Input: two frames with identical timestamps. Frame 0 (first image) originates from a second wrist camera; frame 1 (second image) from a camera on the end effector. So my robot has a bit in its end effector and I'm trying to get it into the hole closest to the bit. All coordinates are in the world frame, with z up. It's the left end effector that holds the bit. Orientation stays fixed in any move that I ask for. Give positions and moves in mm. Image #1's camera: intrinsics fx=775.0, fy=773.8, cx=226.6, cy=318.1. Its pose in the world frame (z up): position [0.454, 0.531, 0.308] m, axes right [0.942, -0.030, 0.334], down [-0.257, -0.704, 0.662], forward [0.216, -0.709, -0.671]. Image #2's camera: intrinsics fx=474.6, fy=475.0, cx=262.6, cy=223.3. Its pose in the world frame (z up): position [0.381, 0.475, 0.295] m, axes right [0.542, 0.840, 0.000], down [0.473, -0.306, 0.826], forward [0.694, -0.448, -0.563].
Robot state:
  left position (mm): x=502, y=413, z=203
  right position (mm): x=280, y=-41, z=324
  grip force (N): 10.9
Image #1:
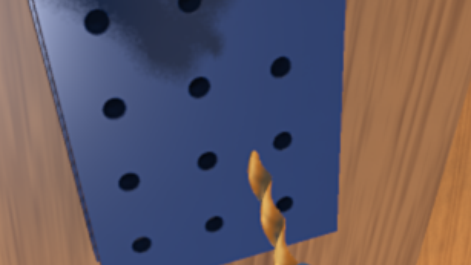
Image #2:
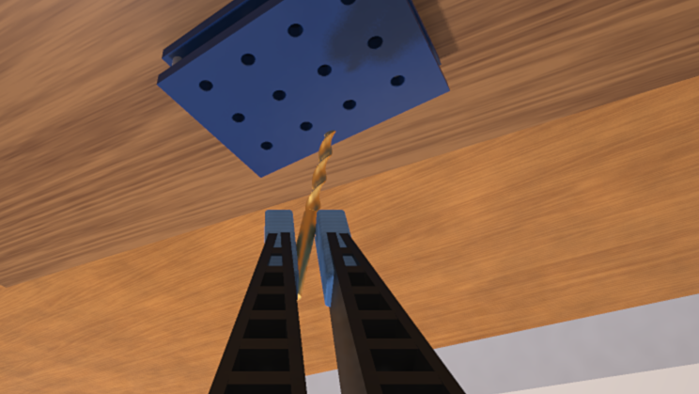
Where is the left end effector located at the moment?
x=502, y=413, z=203
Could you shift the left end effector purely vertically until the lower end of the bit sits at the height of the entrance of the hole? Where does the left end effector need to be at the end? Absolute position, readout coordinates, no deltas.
x=502, y=413, z=168
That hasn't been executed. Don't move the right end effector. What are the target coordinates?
x=280, y=-41, z=324
